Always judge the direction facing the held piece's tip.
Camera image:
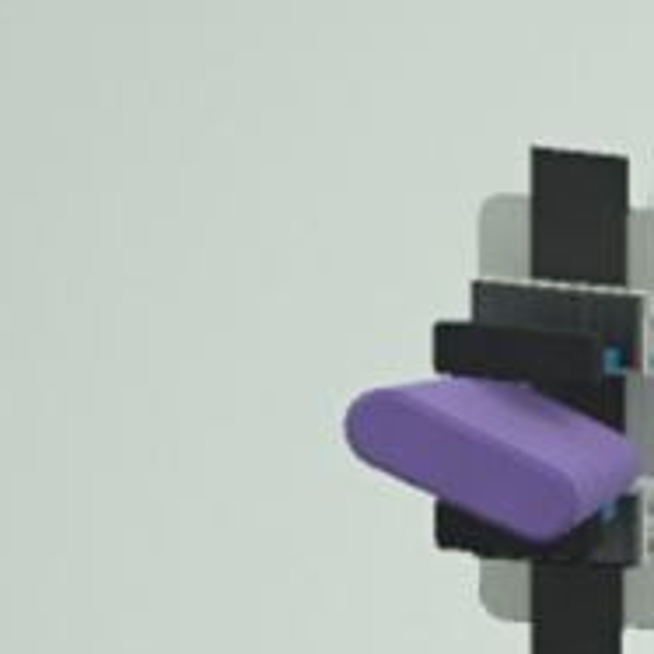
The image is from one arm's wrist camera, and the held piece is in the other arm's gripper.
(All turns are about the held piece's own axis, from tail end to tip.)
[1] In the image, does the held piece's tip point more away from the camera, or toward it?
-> Toward
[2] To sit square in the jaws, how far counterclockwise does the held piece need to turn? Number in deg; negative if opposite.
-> +24
